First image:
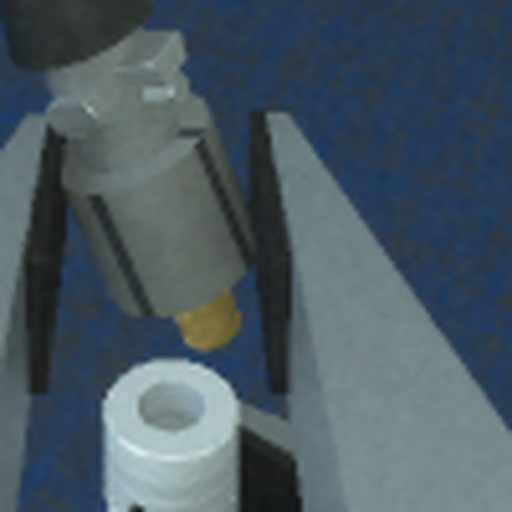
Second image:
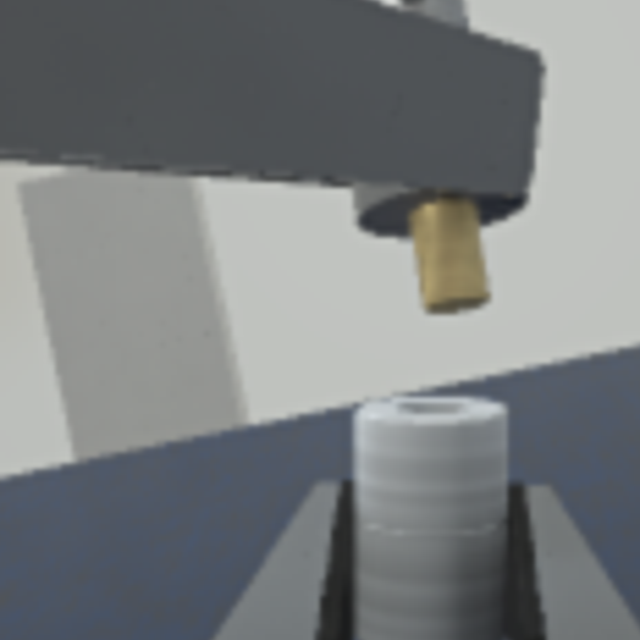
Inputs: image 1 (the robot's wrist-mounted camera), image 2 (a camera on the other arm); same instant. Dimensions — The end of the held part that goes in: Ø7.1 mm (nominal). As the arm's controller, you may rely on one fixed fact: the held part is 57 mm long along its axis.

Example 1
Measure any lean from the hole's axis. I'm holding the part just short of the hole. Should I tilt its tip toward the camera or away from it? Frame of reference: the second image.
Away from the camera.

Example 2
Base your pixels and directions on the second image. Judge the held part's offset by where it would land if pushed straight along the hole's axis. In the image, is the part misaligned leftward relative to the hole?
No

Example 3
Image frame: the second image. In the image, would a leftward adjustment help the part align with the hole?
Yes

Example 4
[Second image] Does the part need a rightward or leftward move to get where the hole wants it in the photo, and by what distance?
Leftward, 2.5 mm

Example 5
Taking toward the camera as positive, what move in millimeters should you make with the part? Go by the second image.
-4.2 mm

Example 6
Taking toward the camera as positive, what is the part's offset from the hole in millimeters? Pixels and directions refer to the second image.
4.2 mm

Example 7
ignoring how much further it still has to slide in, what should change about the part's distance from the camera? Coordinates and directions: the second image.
make it farther

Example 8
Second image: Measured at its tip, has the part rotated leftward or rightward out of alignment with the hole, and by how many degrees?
Rightward, 8°

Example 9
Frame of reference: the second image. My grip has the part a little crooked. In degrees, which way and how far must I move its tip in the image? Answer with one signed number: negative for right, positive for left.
8°

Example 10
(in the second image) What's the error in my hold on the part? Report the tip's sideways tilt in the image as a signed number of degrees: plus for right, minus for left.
8°
